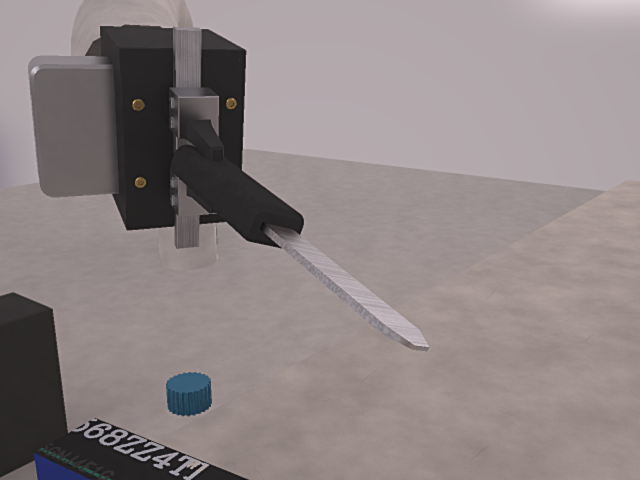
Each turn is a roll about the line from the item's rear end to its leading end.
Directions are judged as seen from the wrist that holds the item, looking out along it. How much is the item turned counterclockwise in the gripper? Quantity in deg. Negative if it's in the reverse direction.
20
